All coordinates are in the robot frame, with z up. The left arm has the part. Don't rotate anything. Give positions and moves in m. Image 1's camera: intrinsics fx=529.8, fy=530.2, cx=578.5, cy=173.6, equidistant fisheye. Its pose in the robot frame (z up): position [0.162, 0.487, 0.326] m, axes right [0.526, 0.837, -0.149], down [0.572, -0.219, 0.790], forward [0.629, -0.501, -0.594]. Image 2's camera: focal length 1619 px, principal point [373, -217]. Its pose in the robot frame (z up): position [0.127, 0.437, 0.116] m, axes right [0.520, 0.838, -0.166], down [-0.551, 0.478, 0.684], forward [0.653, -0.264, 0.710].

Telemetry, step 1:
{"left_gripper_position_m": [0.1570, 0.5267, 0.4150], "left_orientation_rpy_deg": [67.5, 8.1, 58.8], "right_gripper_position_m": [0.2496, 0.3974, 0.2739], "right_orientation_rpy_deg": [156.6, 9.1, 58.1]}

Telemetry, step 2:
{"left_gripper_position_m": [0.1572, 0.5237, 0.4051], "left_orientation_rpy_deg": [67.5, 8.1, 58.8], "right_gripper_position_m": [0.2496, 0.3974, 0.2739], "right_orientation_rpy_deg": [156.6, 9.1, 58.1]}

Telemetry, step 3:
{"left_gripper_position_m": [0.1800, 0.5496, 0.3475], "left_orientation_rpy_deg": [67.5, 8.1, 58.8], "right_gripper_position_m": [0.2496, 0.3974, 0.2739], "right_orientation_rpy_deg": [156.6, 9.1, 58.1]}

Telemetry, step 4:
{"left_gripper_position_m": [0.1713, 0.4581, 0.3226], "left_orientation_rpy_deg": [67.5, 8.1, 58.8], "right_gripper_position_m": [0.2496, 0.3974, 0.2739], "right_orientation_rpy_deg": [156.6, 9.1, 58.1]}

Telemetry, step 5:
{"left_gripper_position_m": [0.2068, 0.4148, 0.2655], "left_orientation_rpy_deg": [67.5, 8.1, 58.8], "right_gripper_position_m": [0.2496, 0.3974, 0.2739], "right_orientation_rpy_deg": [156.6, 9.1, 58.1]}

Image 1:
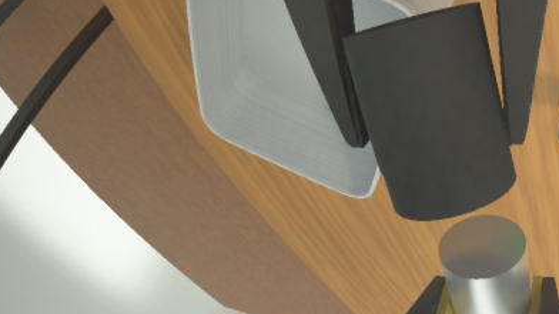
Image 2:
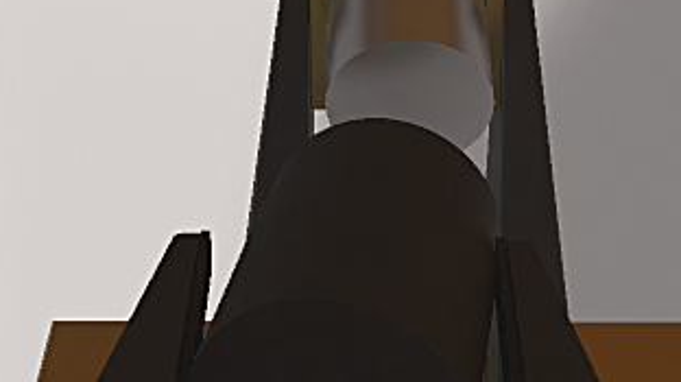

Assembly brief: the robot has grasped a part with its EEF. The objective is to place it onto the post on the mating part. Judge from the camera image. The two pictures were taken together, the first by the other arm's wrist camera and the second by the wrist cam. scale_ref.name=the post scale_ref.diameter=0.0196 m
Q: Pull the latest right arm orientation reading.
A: [156.6, 9.1, 58.1]
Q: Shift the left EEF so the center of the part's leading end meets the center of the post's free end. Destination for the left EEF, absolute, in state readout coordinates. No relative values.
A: [0.2227, 0.4089, 0.2678]
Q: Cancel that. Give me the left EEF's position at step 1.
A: [0.1570, 0.5267, 0.4150]
